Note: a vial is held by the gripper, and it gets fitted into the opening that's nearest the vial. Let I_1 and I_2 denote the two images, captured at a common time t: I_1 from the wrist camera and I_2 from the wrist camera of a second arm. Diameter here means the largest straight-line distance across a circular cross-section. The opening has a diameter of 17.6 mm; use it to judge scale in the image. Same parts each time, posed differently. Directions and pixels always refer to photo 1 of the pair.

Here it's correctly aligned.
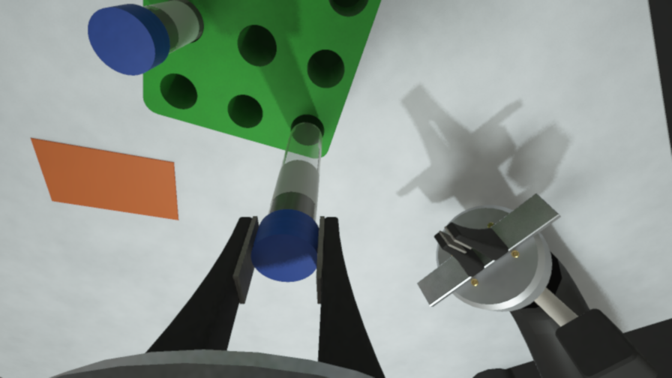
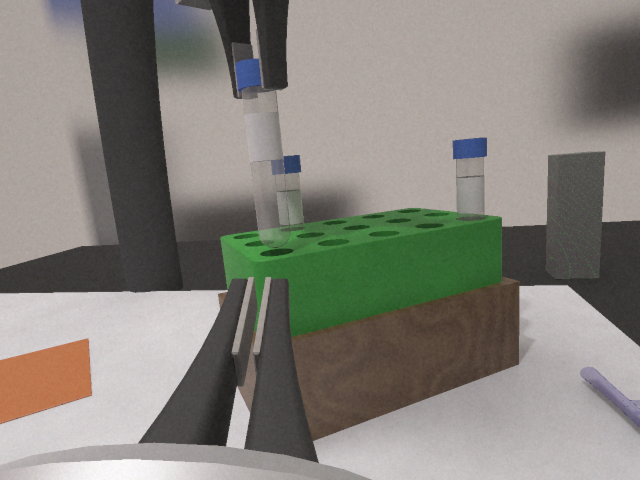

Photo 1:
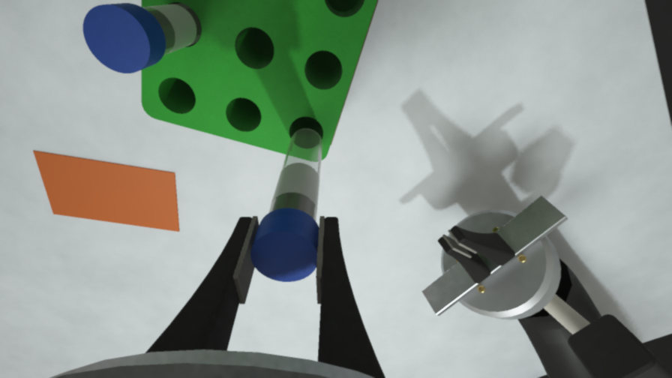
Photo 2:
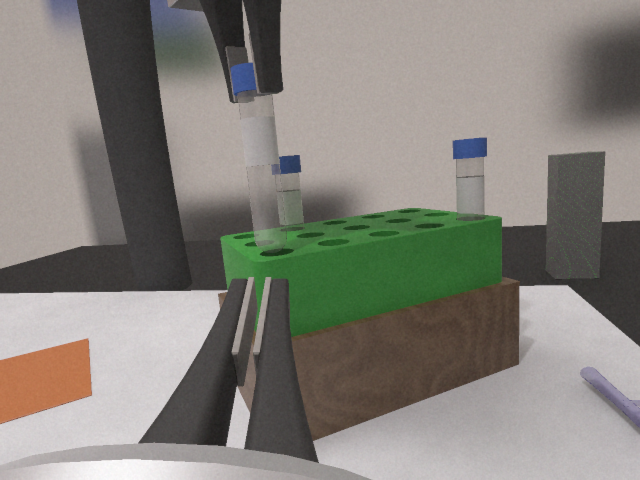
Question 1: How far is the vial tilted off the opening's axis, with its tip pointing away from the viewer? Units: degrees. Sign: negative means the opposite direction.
0

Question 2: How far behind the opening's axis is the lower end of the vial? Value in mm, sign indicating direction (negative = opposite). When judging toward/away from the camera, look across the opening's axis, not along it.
2.7

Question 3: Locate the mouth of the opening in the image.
(306, 133)

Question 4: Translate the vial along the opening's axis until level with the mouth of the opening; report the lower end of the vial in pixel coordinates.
(307, 138)

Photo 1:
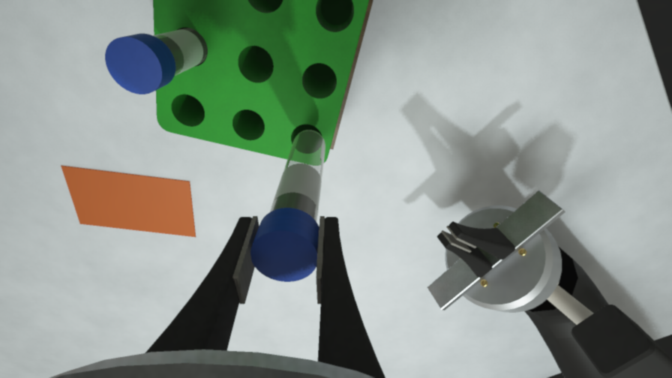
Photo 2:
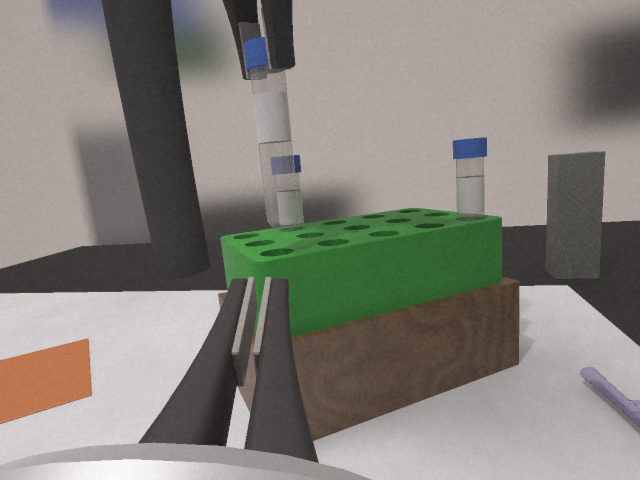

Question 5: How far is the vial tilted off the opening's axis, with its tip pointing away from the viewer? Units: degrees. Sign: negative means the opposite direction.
0

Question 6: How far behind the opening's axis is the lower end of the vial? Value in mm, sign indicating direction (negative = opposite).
-4.6

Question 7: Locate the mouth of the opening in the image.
(306, 139)

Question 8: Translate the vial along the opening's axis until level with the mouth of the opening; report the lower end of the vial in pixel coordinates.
(312, 132)

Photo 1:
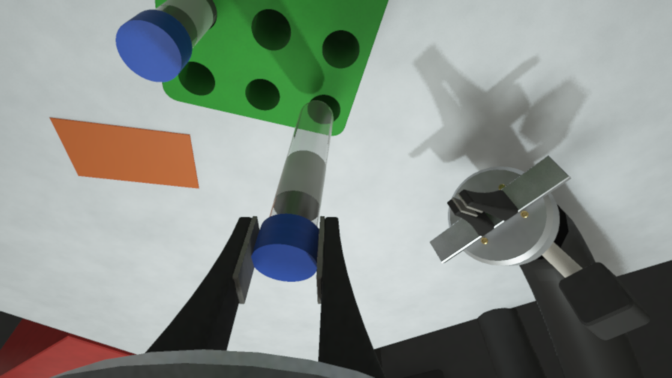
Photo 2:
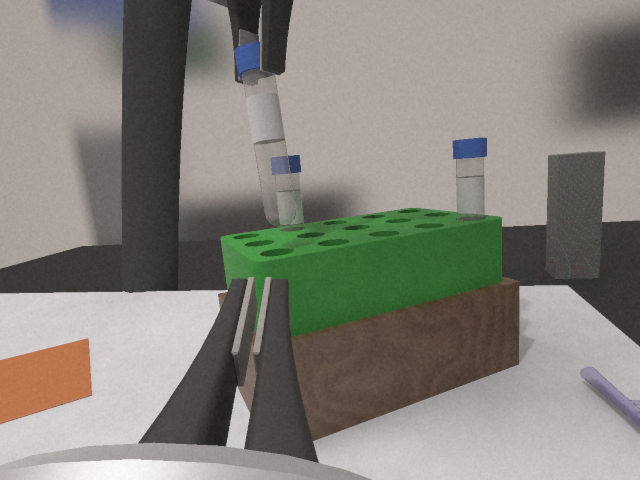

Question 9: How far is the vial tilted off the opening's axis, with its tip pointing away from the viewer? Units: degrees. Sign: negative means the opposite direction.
-1

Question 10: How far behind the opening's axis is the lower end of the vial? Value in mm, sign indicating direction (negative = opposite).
-6.8

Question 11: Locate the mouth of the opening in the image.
(324, 109)

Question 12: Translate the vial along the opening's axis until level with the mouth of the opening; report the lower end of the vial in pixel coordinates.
(318, 97)

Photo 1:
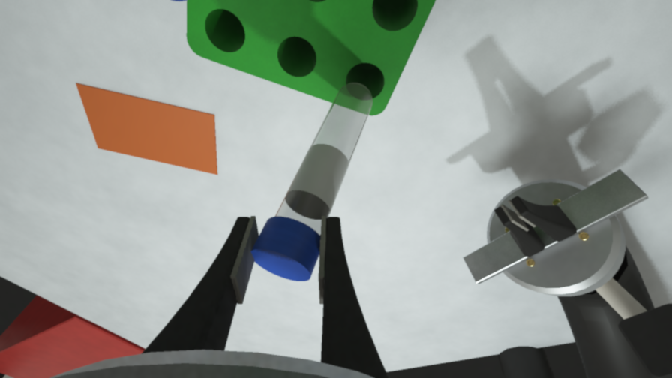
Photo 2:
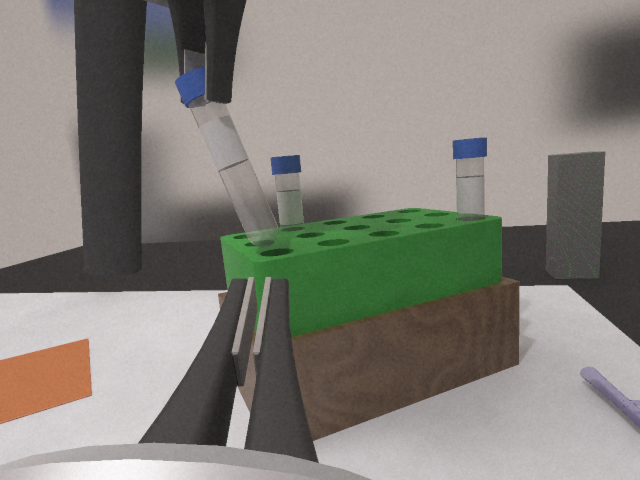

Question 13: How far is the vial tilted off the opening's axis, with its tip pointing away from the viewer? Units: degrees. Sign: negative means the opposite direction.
-13

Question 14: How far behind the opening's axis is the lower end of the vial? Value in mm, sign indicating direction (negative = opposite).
2.9

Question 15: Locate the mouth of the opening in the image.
(365, 82)

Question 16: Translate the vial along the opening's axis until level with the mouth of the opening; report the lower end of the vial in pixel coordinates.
(359, 87)
